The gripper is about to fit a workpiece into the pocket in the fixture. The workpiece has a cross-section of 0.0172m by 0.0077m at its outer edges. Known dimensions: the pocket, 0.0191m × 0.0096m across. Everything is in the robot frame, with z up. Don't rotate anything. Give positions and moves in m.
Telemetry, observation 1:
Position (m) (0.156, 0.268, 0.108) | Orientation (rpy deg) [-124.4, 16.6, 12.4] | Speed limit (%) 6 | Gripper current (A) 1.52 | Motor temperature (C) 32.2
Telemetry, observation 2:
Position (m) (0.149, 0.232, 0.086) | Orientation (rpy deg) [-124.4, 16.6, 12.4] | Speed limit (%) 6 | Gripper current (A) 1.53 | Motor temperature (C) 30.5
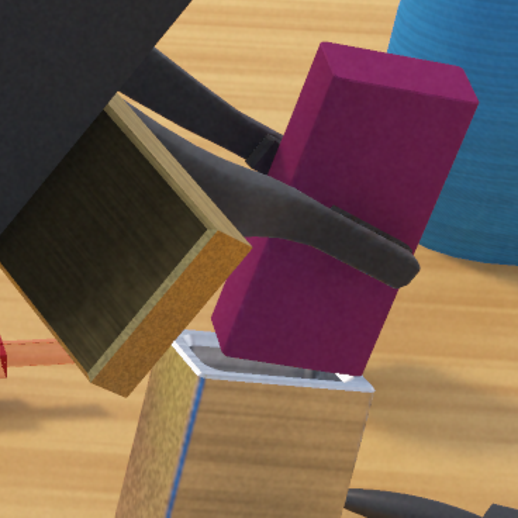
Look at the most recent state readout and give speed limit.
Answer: 6%
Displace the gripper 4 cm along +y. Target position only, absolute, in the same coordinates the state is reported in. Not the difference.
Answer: (0.149, 0.272, 0.086)
